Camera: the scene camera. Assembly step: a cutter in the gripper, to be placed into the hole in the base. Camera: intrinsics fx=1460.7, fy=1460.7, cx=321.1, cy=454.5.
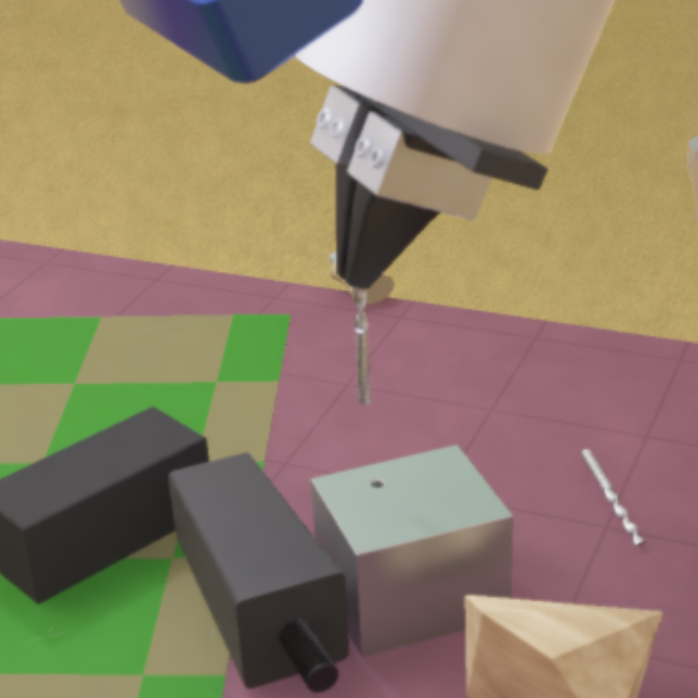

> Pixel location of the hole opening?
(377, 483)
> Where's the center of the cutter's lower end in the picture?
(364, 402)
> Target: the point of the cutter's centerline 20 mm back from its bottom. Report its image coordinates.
(362, 342)
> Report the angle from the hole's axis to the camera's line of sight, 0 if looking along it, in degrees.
56
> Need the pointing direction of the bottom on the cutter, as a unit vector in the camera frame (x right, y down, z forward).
[0.05, 0.83, 0.55]
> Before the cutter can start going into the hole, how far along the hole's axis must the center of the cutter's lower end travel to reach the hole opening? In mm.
27.6 mm
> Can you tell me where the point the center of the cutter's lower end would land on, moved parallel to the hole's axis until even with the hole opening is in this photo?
(368, 481)
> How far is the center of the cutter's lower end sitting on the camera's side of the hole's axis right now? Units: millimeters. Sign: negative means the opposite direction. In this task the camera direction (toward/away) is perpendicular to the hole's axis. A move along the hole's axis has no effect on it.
-1.3
